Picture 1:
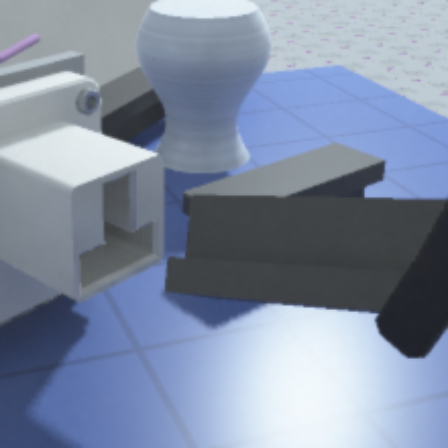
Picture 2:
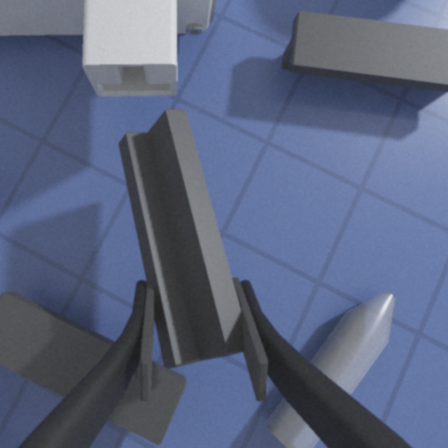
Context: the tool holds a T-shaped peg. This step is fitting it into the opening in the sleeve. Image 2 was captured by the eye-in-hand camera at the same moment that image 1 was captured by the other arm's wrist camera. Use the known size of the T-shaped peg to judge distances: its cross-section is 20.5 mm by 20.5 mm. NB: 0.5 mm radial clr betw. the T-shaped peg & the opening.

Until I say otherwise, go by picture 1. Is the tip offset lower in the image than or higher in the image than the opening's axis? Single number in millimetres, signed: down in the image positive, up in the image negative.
-2.5
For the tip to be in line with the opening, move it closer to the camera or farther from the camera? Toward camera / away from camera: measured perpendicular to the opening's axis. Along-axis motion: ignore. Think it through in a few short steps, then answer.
Picture 1: tip at [193, 245], opening at [120, 227]
Picture 2: tip at [160, 125], opening at [133, 81]
Let g be the gap along the axis, d the offset away from picture 1's camera, and s the offset downward in picture 1
s ≈ -2.5 mm
In picture 1 it looks 15.4 mm out along the axis: 0.76 g + 0.65 d + 0.01 s = 15.4
In picture 2 it looks 8.4 mm across the axis (right is positive): 0.87 d - 0.49 s = 8.4
Solving: g = 13.2 mm, d = 8.2 mm
So: Closer
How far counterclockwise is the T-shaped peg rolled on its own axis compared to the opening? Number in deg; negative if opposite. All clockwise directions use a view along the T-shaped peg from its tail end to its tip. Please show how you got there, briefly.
Across its tip, its midline runs from [188, 291] to [197, 200]
Matched to the opening, that would run from [200, 287] to [185, 202]
So it's rolled about 29° clockwise
So: -29
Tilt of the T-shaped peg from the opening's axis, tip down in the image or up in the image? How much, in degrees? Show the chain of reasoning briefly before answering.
Tip at [193, 245]
30 mm back along its center line: [330, 253]
If it were straight, that would be at [313, 297]
The difference has a component of 47.3 px up in the image
At about 5.33 px/mm, that's 47.3 / 5.33 = 8.9 mm
Its tail end leans asin(8.9 / 30) = 17° that way, so its tip points down in the image
So: 17 degrees down
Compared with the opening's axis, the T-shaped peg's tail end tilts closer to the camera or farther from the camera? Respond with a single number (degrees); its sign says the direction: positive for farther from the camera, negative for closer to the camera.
4
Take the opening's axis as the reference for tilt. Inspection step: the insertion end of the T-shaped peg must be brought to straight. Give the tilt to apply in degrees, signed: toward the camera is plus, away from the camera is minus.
-4°
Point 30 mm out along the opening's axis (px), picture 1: [231, 276]
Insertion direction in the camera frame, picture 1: [-0.72, -0.26, 0.65]
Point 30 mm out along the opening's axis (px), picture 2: [132, 178]
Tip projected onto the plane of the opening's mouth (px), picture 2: [160, 84]
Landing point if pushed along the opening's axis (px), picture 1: [147, 226]
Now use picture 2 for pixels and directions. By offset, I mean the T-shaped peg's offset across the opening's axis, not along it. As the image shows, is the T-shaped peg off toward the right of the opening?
Yes
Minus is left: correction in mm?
-8.3 mm
